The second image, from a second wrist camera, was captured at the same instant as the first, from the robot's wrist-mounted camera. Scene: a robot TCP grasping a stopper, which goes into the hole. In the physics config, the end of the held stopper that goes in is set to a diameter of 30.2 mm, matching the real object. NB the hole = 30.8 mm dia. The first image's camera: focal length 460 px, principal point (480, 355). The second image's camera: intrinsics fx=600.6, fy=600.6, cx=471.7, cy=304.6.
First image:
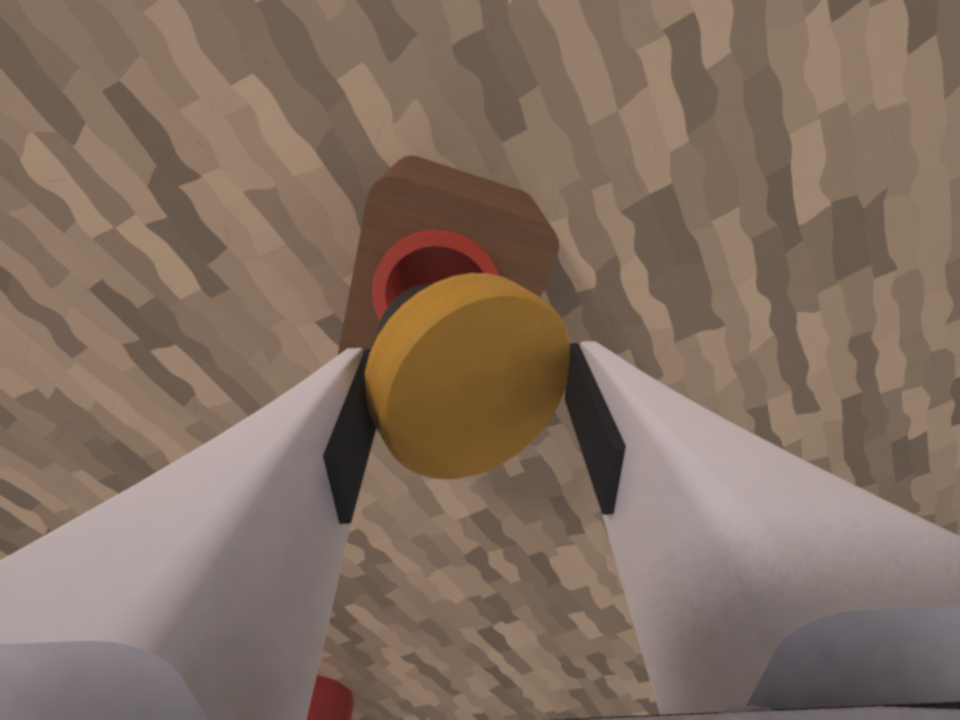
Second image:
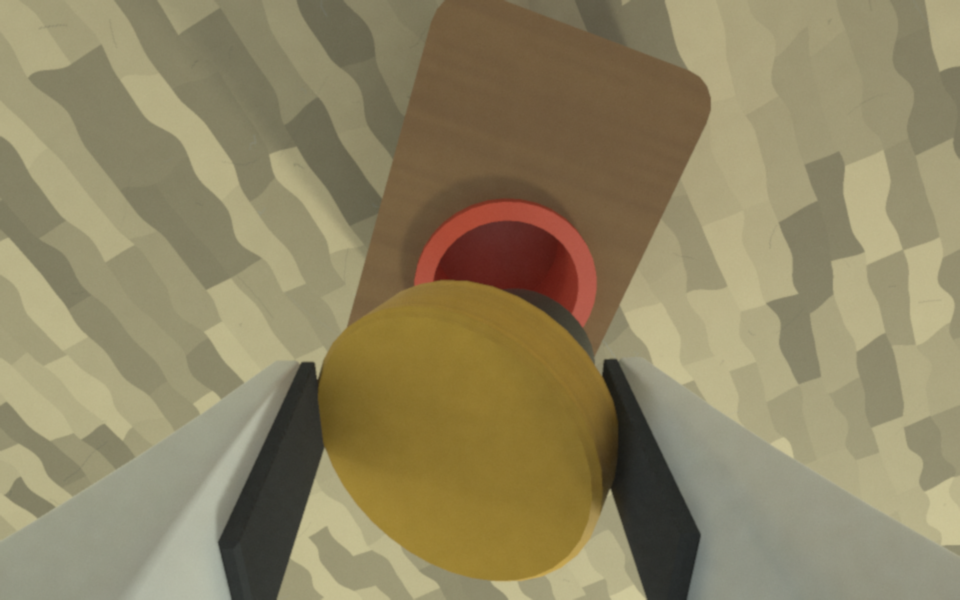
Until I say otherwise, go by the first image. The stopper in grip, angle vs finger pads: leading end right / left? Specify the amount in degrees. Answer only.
left, 27 deg
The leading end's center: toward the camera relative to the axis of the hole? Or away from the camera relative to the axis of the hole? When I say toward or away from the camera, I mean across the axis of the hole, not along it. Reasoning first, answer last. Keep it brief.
The first image: leading end at (426, 332), hole at (437, 297)
The second image: leading end at (523, 356), hole at (505, 291)
Let g be the gap along the axis, d the offset away from the first image's camera, and s the offset to the right in the first image
s ≈ -1.5 mm
In the first image it looks 8.7 mm out along the axis: 0.38 g + 0.92 d + 0.01 s = 8.7
In the second image it looks 11.7 mm out along the axis: 0.41 g - 0.84 d - 0.35 s = 11.7
Solving: g = 25.3 mm, d = -1.0 mm
Answer: toward
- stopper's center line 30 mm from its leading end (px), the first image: (486, 394)
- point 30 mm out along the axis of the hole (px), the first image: (431, 346)
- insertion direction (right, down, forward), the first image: [-0.03, -0.49, 0.87]
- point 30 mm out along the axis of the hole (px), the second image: (518, 364)
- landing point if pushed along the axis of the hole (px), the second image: (511, 296)
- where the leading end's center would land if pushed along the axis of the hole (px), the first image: (433, 293)
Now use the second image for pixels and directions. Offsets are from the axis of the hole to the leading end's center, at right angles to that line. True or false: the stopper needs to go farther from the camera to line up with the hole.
False
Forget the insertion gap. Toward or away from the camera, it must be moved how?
Toward the camera
